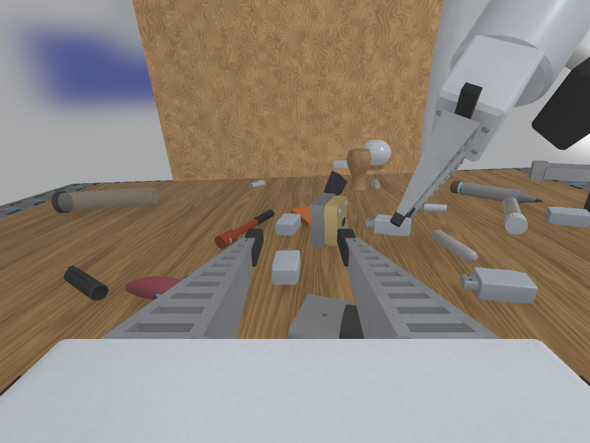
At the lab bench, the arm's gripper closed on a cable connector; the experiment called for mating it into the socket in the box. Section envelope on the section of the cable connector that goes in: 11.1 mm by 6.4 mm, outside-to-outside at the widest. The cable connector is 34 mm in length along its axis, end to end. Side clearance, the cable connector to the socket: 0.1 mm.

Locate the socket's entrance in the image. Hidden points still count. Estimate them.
(343,222)
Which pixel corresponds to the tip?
(366,222)
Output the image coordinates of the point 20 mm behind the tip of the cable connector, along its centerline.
(391,225)
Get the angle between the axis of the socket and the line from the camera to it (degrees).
77 degrees
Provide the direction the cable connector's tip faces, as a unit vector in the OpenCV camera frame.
[-0.92, -0.11, 0.38]
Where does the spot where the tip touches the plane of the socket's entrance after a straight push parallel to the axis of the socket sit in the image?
(343,220)
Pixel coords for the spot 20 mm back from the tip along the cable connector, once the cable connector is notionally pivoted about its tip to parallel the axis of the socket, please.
(391,225)
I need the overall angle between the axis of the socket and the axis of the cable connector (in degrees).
1 degree
